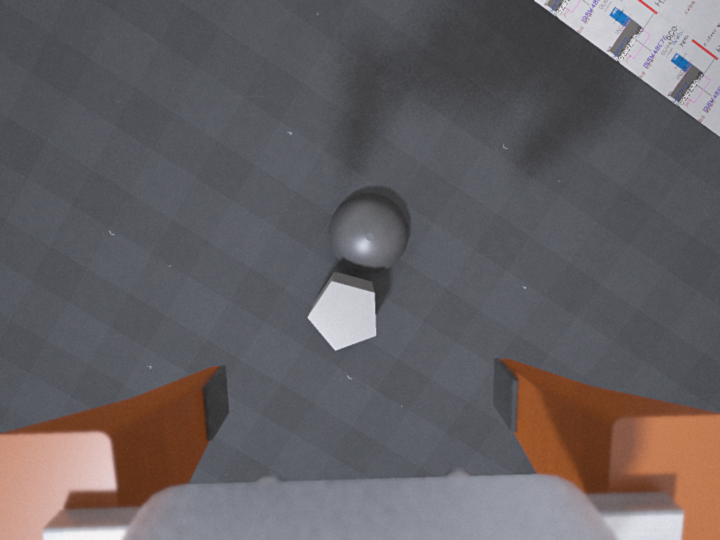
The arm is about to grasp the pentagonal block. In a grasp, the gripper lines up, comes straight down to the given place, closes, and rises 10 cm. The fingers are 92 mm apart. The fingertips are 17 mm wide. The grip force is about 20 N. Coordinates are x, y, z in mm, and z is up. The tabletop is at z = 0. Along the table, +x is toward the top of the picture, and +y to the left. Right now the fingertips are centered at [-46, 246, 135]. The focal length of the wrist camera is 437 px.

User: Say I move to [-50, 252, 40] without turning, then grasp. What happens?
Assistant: The fingers miss it, and close on air.

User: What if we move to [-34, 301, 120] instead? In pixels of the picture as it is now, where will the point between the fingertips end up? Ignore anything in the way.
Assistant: [212, 339]

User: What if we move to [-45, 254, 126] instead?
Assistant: [337, 372]
